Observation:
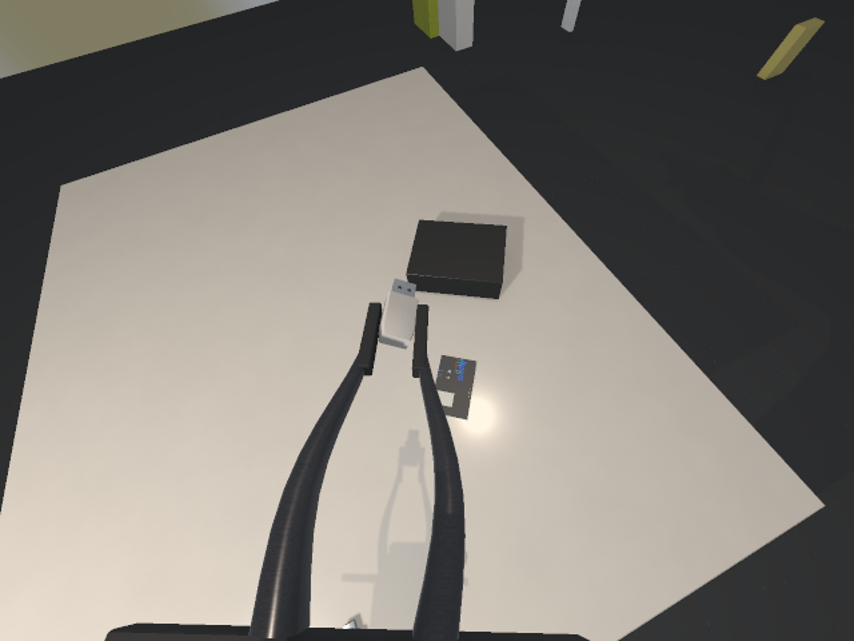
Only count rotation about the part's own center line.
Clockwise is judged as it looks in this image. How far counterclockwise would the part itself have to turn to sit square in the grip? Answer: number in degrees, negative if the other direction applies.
18
